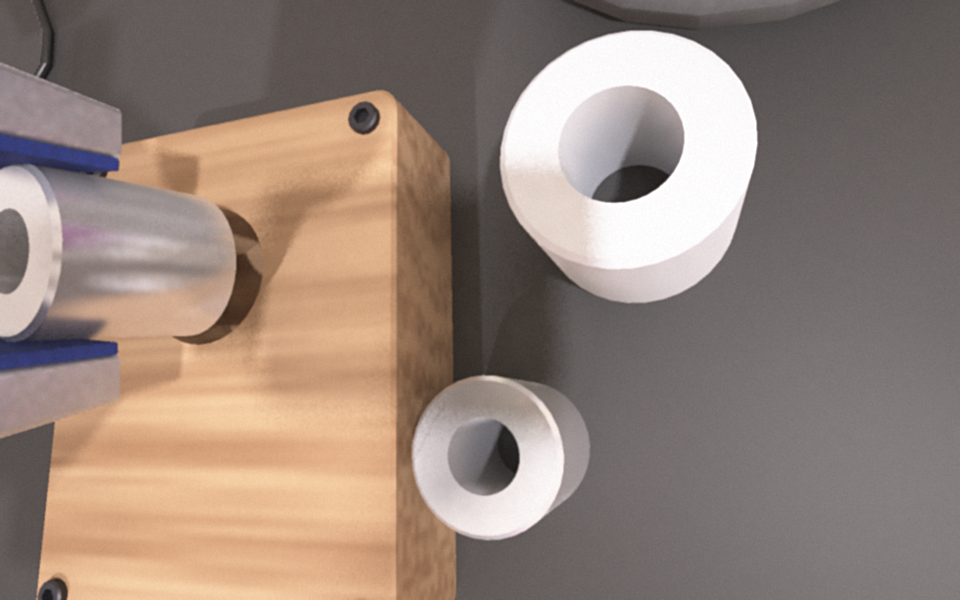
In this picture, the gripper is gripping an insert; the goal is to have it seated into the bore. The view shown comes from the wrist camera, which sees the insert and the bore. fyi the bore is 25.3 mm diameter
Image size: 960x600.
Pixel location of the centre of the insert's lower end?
(188, 265)
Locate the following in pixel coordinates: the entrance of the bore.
(204, 275)
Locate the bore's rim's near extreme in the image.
(259, 290)
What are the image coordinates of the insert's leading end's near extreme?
(234, 280)
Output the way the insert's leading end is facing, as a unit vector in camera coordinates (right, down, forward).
[0.48, 0.02, 0.88]
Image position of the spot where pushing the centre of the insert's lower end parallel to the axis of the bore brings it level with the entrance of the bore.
(225, 276)
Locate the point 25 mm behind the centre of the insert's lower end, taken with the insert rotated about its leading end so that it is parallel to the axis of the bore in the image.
(34, 221)
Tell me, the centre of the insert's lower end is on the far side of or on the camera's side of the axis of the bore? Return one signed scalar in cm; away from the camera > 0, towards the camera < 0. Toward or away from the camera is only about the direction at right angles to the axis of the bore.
-0.47
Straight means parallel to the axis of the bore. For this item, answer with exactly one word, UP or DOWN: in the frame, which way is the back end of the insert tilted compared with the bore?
DOWN
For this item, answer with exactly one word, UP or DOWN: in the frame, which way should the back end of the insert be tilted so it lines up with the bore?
UP
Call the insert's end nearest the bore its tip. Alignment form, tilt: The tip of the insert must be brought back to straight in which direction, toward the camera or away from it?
The tip must be brought back 8° away from the camera.
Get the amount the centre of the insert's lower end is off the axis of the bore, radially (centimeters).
0.47 cm
